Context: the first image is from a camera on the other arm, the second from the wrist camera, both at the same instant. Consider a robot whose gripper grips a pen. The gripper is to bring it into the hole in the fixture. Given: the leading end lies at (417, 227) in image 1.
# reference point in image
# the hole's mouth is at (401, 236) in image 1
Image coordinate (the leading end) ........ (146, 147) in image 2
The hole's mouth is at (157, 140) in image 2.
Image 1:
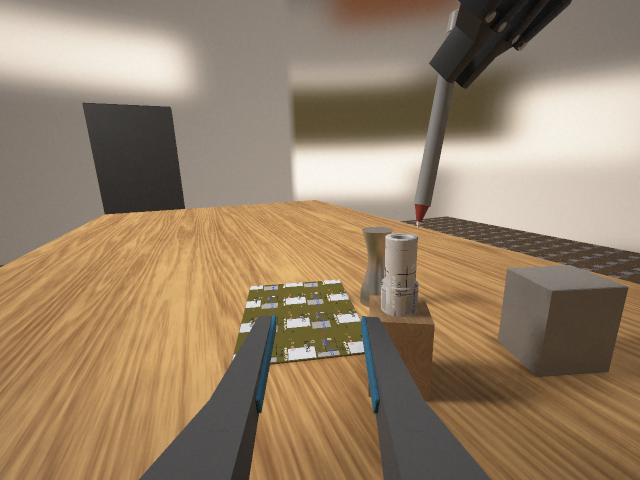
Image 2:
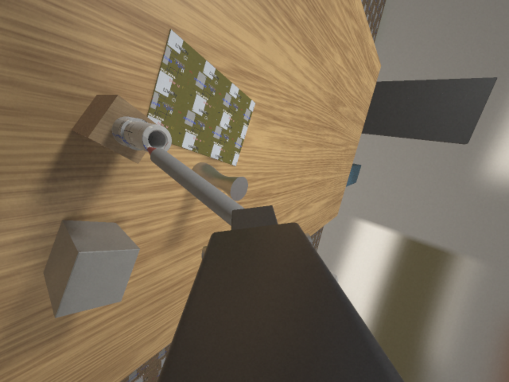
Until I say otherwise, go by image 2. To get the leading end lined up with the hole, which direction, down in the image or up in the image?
up

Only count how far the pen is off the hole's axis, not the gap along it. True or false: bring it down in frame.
False

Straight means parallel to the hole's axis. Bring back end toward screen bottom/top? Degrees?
Toward screen top, 12.2°

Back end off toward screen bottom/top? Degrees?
Toward screen bottom, 12.2°

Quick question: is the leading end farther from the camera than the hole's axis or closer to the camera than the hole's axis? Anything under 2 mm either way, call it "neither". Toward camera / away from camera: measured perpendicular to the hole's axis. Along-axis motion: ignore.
closer

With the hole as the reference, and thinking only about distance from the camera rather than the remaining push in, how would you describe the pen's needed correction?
Further from the camera

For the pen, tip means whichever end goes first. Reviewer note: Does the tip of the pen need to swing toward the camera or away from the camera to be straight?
The tip needs to swing 7.9° away from the camera.
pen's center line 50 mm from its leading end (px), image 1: (433, 144)
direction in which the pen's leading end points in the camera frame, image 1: [-0.17, 0.98, 0.08]
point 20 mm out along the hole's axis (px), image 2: (173, 144)
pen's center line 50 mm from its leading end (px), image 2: (197, 185)
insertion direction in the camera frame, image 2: [-0.77, -0.29, 0.57]
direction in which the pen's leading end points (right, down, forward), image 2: [-0.75, -0.49, 0.43]
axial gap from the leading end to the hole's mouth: 7.3 mm
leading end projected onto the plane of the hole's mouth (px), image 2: (141, 145)
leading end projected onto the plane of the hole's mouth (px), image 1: (417, 239)

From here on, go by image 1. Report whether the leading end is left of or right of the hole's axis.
right

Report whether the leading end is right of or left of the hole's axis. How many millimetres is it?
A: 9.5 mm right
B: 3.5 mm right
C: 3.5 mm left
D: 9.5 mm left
A
